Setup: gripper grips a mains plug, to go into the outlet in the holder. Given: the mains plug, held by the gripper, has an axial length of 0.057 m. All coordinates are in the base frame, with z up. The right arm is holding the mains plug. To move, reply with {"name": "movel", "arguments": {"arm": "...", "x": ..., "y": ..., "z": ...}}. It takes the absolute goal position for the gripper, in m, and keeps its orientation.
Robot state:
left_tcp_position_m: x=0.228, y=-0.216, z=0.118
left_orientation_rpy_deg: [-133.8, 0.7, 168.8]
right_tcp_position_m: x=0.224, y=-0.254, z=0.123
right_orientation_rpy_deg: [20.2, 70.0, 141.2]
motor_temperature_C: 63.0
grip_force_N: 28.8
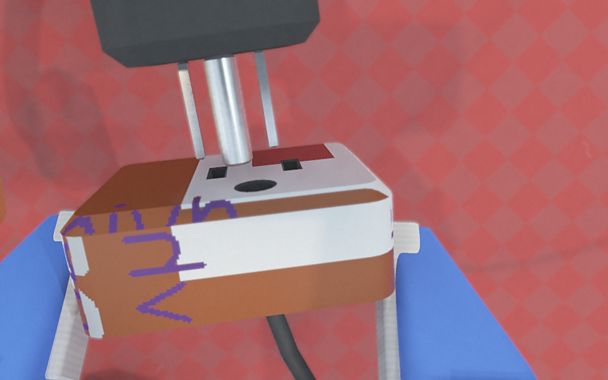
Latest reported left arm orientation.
[-133.8, 0.7, 168.8]
